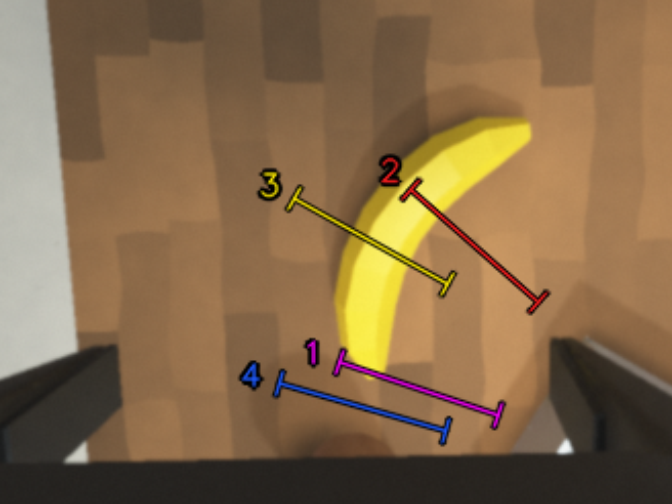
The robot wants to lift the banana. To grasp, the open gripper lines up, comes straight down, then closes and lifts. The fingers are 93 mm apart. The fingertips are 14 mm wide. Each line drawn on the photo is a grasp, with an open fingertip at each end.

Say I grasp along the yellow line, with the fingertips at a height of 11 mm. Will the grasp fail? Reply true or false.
false
